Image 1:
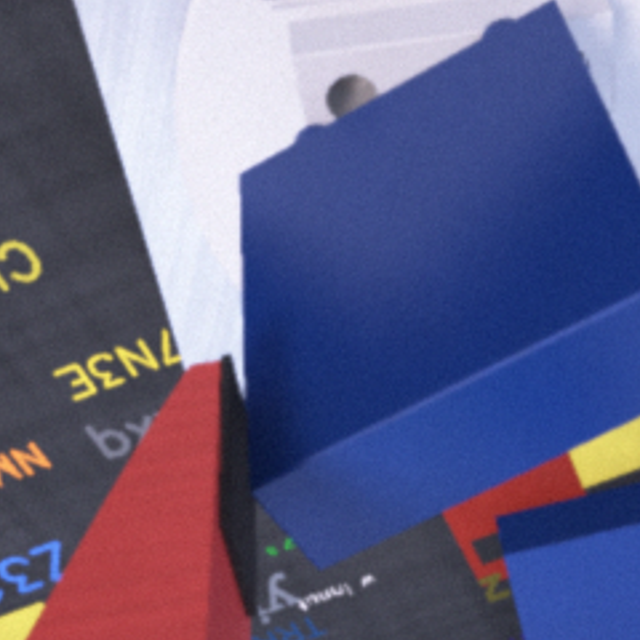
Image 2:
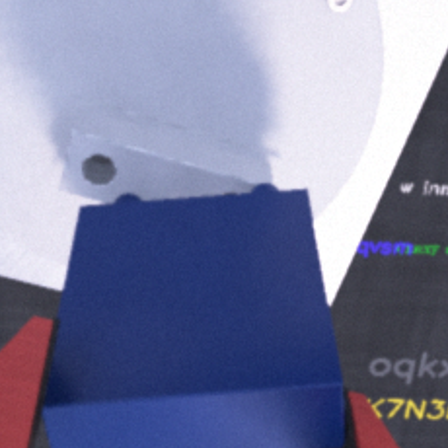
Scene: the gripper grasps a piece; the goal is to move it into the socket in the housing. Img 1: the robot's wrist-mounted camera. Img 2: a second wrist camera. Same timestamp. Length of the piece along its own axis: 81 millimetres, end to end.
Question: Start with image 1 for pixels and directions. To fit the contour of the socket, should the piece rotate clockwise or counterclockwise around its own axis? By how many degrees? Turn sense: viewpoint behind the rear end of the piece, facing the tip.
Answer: 22° clockwise
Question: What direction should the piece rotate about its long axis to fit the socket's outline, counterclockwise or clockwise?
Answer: Clockwise
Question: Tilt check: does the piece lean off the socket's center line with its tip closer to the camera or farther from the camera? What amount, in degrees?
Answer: 0°
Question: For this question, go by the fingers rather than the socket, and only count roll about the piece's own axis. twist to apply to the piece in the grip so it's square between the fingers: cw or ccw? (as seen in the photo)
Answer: cw
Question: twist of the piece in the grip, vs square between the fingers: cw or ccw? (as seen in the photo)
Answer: ccw
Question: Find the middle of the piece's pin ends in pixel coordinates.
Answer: [409, 93]
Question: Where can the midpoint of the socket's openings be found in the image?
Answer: [458, 85]
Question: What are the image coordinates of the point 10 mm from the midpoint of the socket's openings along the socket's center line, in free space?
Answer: [467, 116]
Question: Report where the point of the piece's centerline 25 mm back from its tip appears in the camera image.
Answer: [428, 175]
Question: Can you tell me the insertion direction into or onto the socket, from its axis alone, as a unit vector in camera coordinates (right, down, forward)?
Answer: [-0.16, -0.68, 0.72]
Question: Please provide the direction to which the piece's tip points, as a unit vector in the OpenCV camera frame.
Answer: [-0.16, -0.68, 0.72]
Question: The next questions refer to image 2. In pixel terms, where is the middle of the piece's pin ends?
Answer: [197, 200]
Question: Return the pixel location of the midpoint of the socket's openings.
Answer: [166, 189]
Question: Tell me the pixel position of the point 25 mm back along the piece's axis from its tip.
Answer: [196, 256]
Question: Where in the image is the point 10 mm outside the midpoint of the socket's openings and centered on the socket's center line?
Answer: [165, 210]
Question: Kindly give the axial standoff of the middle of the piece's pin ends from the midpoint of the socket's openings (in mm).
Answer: 0.9
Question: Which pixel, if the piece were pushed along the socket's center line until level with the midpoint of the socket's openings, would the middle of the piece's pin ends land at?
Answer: [197, 199]
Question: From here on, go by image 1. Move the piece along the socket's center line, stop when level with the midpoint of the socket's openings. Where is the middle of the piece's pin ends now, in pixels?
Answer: [408, 91]
